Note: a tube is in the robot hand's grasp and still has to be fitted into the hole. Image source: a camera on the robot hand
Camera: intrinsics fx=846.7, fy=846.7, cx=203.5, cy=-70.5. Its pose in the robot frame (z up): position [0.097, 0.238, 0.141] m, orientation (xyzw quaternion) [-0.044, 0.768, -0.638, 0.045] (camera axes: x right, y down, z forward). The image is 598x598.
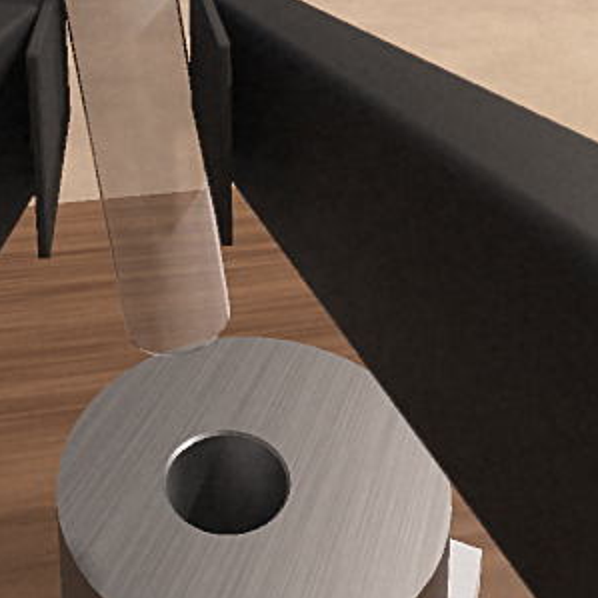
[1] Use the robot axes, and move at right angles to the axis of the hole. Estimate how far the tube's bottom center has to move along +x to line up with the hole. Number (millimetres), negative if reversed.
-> -6
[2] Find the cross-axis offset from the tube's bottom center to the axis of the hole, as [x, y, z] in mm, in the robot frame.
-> [-6.2, -2.8, 0.0]
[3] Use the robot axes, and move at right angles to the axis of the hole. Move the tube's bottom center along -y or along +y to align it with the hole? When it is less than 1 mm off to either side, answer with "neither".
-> -y
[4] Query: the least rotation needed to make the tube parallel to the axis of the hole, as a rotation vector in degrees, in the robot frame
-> [1, -8, 0]
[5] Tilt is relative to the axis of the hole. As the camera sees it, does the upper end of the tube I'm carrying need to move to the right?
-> Yes
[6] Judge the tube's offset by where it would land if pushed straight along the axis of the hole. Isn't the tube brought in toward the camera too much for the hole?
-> Yes
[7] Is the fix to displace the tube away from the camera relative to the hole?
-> Yes
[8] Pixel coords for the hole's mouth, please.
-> (226, 478)
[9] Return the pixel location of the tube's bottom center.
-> (178, 323)
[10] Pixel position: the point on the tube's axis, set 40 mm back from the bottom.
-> (130, 52)
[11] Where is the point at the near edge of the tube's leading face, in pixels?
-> (178, 355)
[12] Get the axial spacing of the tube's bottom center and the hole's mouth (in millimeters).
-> 27 mm
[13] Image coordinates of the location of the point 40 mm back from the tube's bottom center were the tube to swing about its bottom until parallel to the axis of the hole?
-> (173, 49)
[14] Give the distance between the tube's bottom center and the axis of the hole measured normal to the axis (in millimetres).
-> 7 mm
